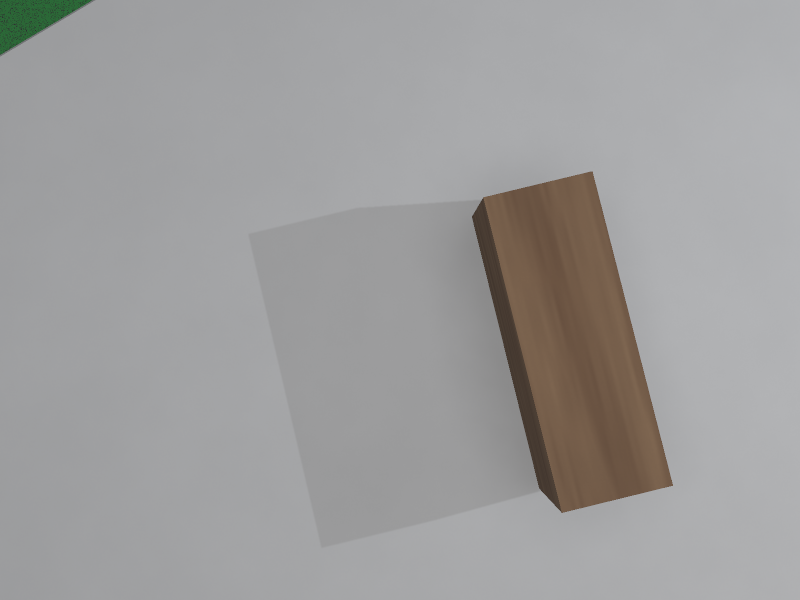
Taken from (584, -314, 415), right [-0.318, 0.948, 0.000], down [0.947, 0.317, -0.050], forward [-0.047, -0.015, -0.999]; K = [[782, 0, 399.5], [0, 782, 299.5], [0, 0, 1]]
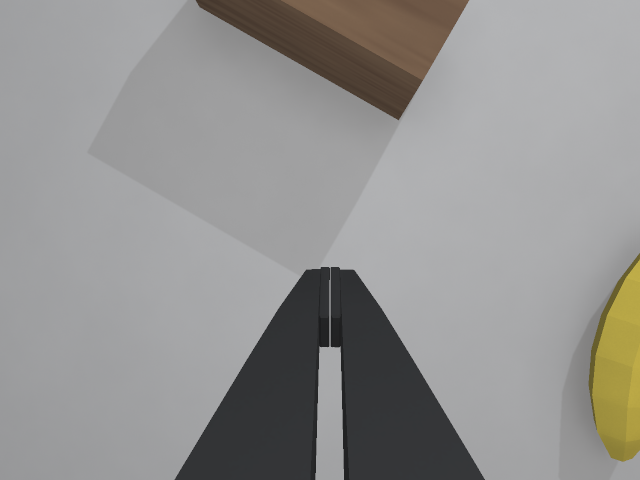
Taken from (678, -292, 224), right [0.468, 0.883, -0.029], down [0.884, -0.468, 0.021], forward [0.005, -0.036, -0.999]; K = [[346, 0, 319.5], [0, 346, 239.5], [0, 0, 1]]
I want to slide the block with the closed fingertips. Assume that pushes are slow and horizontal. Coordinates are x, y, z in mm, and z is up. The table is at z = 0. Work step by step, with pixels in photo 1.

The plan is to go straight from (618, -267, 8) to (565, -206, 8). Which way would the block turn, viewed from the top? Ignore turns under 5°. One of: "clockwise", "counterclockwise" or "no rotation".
Center of mass: (564, 340)
Path: (464, 430) to (608, 368)
Looking along the push, its line passes 24 mm right of the center of mass.
Pushing on the right turns it counterclockwise.
Answer: counterclockwise
